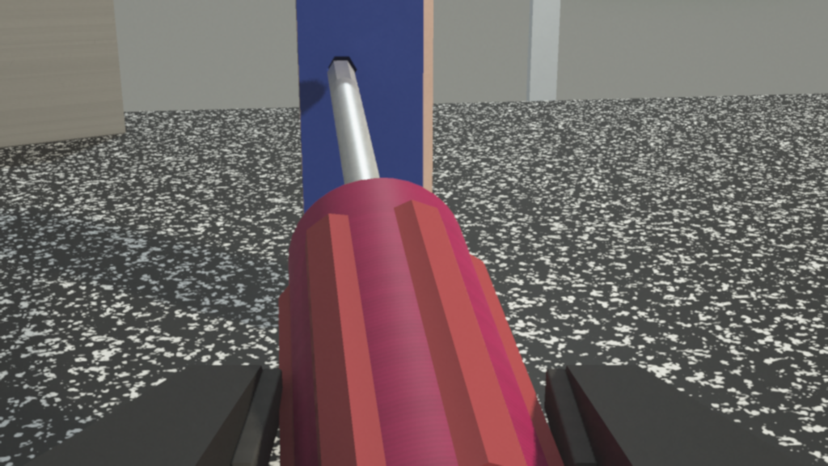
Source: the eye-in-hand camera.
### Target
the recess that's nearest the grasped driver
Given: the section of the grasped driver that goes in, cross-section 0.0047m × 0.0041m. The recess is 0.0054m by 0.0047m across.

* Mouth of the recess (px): (342, 69)
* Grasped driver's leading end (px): (340, 71)
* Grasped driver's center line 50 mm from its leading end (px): (365, 200)
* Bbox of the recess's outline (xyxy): [327, 56, 356, 82]
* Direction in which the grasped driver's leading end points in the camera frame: [-0.14, -0.48, 0.86]
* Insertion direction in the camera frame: [0.00, -0.29, 0.96]
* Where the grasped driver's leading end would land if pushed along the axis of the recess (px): (342, 69)
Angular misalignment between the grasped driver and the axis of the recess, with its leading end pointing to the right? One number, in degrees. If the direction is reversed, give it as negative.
-8
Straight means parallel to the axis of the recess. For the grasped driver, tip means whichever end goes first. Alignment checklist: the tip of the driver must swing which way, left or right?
right
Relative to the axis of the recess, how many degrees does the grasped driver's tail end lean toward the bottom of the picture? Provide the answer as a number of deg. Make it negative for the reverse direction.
13
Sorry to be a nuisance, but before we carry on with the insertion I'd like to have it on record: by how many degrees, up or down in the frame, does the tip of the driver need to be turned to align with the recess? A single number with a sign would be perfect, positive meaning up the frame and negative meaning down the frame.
-13°
